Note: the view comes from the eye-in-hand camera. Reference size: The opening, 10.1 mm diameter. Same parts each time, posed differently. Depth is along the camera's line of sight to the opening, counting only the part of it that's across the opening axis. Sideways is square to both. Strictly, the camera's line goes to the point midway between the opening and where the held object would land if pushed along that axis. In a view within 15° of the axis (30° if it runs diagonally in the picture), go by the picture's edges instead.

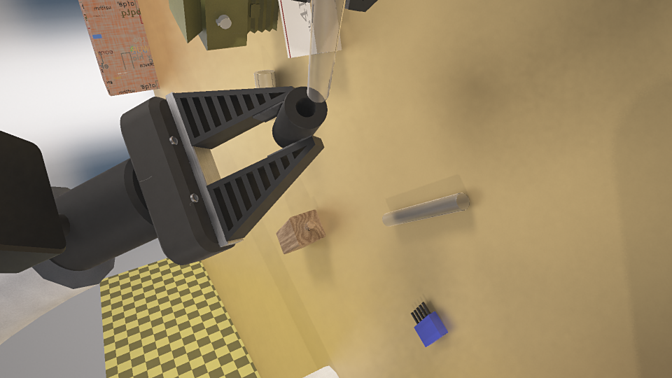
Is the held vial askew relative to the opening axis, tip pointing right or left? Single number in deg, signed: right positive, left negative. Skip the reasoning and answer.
11
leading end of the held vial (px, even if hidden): (318, 93)
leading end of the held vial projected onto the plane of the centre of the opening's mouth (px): (305, 113)

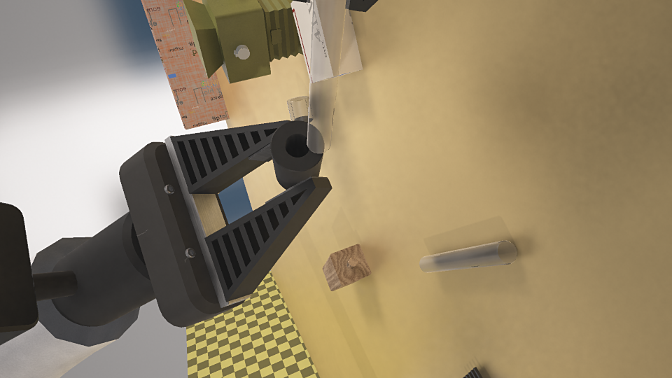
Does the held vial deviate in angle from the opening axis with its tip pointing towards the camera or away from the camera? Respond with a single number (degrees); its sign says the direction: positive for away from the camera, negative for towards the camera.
-24
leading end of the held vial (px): (318, 145)
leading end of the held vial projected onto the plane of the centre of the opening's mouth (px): (318, 147)

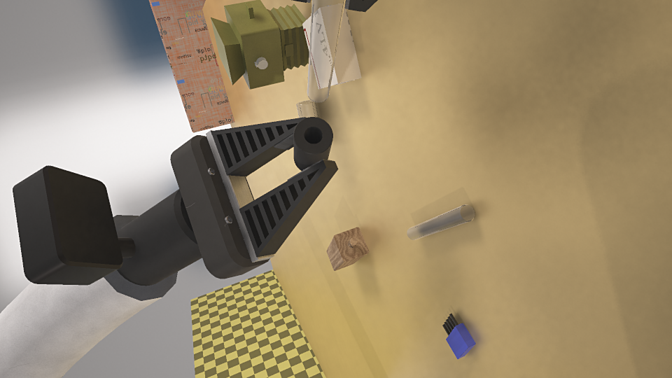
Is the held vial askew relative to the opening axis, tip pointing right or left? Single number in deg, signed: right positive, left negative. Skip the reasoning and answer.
0
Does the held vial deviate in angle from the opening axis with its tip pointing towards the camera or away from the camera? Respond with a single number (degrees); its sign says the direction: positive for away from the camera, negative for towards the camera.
0
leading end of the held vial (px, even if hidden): (318, 93)
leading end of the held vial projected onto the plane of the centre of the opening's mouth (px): (313, 135)

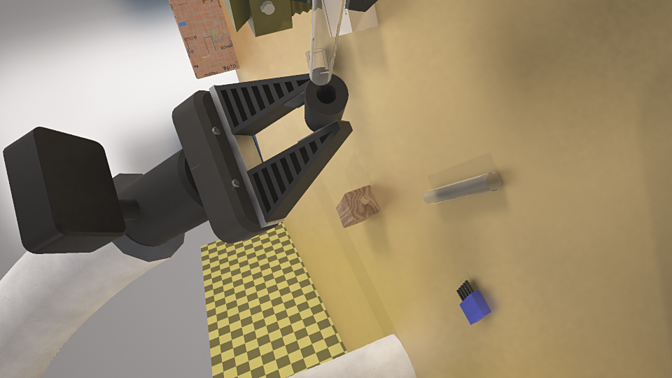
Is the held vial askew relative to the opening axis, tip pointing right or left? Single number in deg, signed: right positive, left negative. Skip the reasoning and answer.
0
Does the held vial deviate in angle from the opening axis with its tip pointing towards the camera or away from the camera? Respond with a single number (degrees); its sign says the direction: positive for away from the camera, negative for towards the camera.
0
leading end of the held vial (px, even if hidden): (320, 75)
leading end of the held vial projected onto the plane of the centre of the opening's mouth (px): (318, 95)

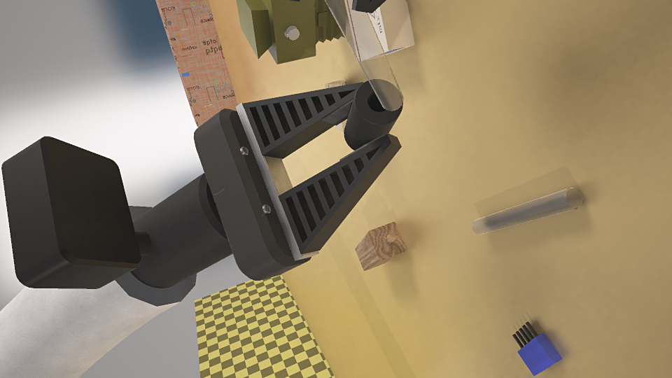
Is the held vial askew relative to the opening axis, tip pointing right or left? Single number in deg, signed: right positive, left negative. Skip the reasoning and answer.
26
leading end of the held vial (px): (392, 101)
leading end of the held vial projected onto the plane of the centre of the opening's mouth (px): (388, 109)

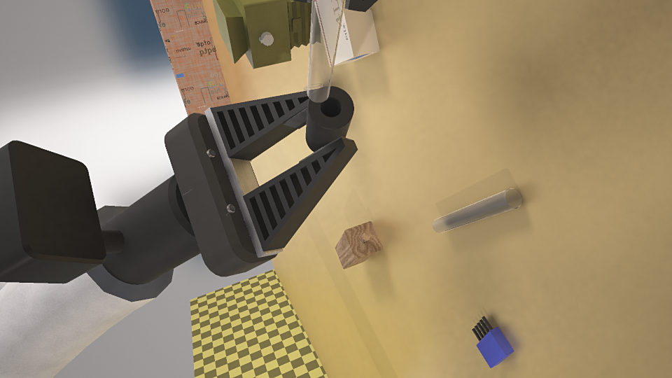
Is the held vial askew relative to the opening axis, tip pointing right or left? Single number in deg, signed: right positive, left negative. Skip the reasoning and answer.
0
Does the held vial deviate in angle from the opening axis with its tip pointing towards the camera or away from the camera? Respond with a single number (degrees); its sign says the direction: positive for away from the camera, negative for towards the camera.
0
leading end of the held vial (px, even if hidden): (318, 93)
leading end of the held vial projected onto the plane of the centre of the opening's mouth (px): (316, 107)

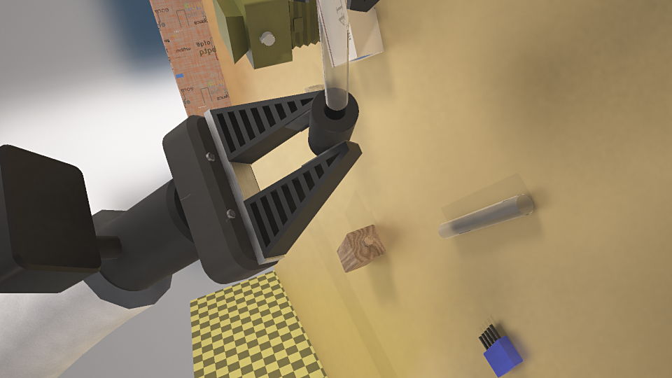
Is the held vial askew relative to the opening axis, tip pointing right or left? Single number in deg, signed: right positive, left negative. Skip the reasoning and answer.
7
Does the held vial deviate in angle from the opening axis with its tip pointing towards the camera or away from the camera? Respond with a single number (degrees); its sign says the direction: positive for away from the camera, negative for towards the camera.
-2
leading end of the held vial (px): (337, 101)
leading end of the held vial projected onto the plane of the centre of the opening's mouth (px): (335, 109)
